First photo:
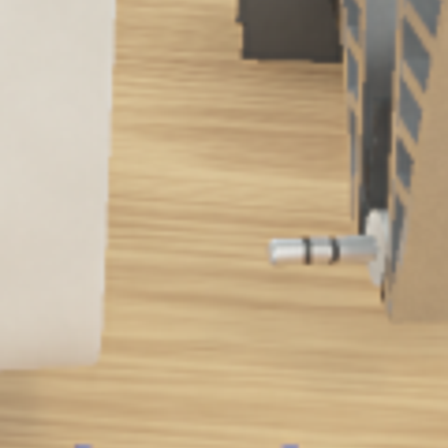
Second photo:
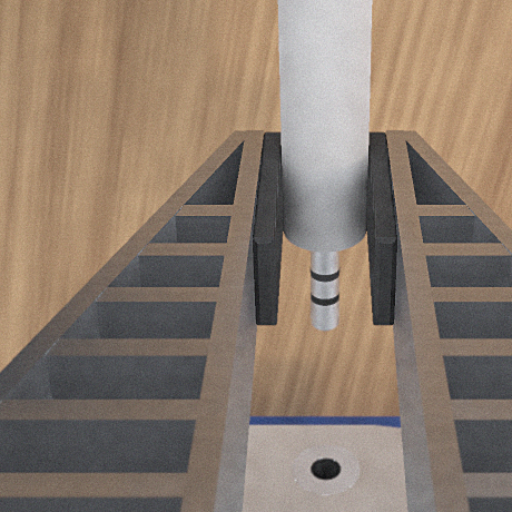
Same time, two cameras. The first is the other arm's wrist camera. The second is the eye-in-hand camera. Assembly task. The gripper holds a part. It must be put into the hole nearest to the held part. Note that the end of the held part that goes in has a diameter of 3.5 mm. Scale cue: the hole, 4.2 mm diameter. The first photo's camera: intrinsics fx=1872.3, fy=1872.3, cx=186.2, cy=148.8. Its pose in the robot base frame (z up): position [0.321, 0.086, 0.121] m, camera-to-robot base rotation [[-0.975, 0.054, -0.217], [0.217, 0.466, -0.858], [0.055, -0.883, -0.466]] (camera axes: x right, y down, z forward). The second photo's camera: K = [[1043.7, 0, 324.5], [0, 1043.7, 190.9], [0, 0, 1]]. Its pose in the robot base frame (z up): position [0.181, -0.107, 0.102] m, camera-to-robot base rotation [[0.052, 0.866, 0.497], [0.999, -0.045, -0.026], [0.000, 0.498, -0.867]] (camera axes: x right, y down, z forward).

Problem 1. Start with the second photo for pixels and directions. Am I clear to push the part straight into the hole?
Yes. It's lined up and straight, so guide it straight in.
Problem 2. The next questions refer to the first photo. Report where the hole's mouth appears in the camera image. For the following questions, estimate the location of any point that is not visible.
[81, 259]
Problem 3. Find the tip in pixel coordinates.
[269, 253]
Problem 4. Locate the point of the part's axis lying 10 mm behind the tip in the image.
[345, 249]
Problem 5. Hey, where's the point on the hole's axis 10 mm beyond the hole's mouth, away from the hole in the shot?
[160, 256]
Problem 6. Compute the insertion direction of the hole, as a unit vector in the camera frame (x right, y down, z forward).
[-0.98, 0.03, -0.17]
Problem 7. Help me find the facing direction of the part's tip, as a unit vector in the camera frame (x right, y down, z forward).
[-0.98, 0.03, -0.17]
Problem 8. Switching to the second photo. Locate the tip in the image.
[325, 324]
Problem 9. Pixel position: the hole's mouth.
[325, 469]
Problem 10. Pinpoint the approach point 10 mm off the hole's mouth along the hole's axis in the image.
[325, 412]
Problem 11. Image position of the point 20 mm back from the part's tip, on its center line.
[325, 184]
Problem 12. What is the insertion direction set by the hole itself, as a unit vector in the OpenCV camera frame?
[0.00, 0.87, 0.50]
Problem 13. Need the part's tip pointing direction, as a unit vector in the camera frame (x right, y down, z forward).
[0.00, 0.86, 0.50]
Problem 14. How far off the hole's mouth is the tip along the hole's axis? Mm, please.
24.2 mm
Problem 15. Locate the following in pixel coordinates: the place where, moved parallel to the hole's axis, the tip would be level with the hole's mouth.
[325, 468]
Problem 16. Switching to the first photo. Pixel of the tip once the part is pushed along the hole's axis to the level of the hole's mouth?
[81, 260]
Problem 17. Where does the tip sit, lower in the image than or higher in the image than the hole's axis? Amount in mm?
0.1 mm lower
